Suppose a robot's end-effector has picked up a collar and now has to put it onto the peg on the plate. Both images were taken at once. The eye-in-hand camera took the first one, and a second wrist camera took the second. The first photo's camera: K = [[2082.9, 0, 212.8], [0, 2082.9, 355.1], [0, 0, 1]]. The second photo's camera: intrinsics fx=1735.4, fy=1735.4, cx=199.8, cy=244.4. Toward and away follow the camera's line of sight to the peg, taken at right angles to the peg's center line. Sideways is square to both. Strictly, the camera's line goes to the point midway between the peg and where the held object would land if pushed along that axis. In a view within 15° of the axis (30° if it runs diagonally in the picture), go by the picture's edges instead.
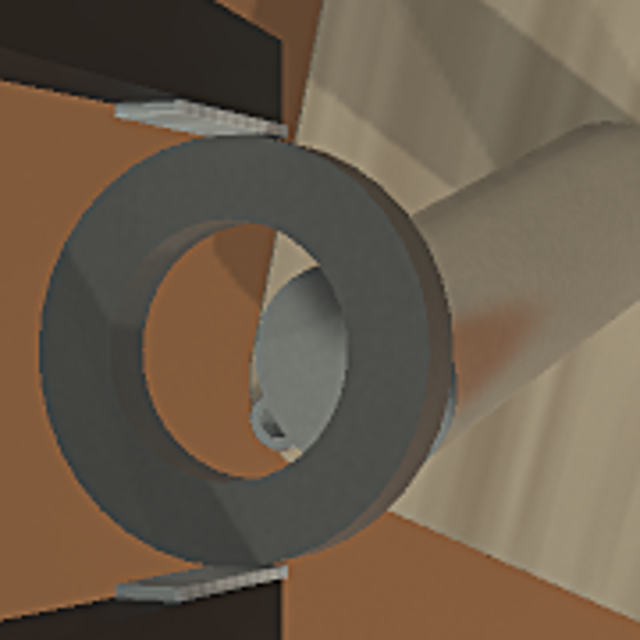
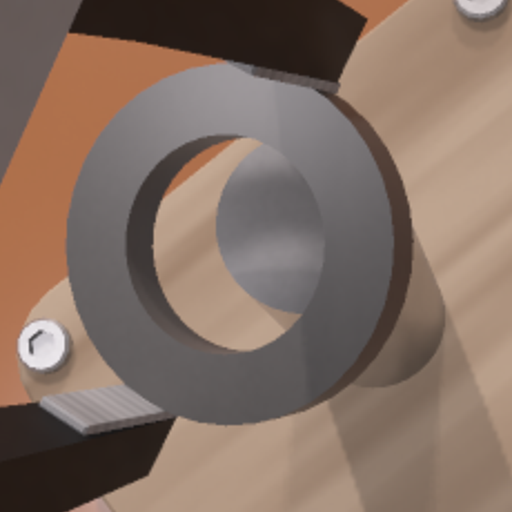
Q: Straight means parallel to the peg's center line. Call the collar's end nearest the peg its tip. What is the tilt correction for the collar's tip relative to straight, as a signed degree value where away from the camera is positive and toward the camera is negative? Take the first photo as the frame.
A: -14°

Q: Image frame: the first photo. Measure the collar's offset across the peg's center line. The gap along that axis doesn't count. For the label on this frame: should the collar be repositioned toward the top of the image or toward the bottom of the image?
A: Bottom

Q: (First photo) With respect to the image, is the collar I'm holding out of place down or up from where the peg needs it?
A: up

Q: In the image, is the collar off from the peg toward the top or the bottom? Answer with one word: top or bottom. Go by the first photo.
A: top

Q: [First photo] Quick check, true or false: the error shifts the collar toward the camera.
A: True

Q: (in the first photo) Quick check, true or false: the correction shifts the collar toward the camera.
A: False

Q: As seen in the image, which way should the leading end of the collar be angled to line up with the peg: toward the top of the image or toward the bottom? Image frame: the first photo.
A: top
